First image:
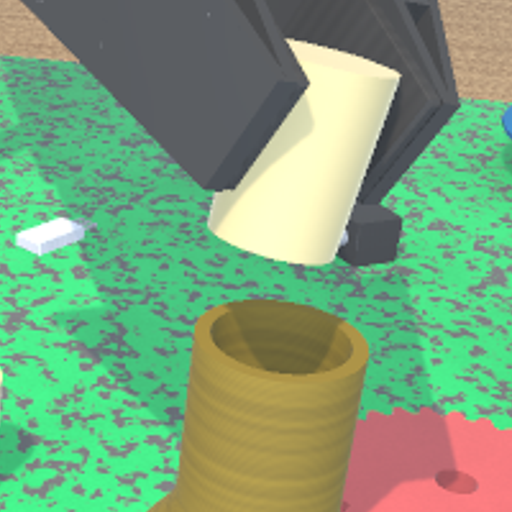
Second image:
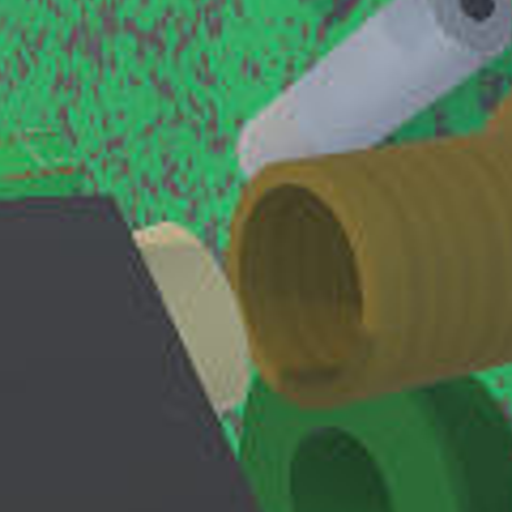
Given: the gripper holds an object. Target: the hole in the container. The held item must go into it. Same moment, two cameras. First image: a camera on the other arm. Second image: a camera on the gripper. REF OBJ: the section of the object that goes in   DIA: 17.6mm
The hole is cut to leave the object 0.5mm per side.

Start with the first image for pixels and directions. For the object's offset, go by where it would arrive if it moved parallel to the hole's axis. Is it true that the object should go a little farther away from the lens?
No
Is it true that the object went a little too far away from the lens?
Yes
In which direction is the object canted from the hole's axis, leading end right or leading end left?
left
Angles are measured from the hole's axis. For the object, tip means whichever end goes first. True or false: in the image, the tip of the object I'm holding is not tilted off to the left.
False
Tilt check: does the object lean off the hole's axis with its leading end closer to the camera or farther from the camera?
closer
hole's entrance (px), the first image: [281, 338]
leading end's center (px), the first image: [270, 239]
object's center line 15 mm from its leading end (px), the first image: [303, 127]
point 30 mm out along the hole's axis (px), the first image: [313, 120]
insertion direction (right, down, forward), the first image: [-0.05, 0.90, 0.44]
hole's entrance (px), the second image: [296, 287]
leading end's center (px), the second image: [195, 316]
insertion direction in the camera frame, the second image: [0.86, -0.20, 0.46]
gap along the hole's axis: 13.1 mm
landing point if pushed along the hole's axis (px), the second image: [320, 291]
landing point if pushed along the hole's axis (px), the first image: [257, 330]
